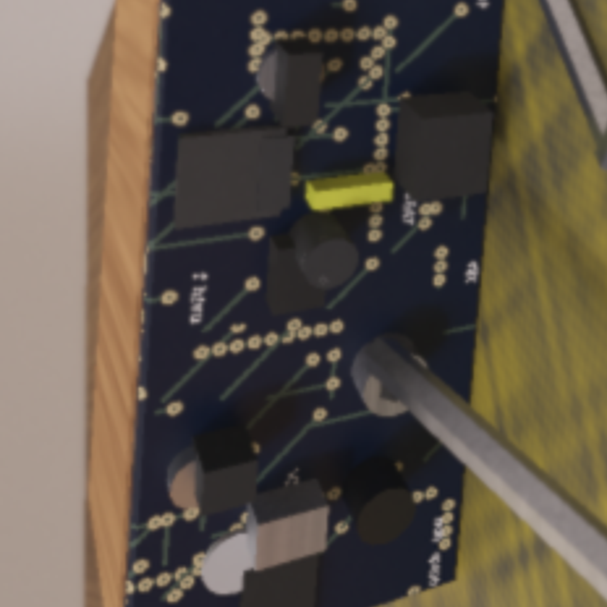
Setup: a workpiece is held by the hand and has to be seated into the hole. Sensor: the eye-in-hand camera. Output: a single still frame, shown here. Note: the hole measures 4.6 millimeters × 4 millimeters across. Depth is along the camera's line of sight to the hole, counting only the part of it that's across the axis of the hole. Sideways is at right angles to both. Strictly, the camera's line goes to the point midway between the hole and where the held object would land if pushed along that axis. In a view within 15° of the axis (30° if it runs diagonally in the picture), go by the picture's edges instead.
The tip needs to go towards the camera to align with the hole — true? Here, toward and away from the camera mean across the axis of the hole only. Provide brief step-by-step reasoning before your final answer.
Tip at [378, 352], hole at [397, 385]
Gap along the axis ≈ 11.6 mm
Pushed straight in, it lands at [352, 307]
Its miss has a component of 89.7 px towards the camera
Scale that way ≈ 7.04 px/mm
Offset = 89.7 / 7.04 = 12.7 mm
Answer: No

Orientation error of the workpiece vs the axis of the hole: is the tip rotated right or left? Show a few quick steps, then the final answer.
Tip at [378, 352]
30 mm back along its center line: [514, 476]
If it were straight, that would be at [469, 507]
The difference has a component of 54.7 px right
At about 12.42 px/mm, that's 54.7 / 12.42 = 4.4 mm
Its back end leans asin(4.4 / 30) = 8° that way, so its tip points left
Answer: Left

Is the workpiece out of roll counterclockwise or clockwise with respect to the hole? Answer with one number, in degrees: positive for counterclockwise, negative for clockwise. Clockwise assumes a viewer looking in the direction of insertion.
8

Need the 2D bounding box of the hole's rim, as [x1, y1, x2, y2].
[379, 368, 413, 402]

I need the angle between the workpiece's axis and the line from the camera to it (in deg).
35 degrees

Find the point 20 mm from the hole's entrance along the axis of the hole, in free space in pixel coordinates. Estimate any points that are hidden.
[449, 474]

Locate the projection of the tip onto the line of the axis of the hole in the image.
[425, 434]
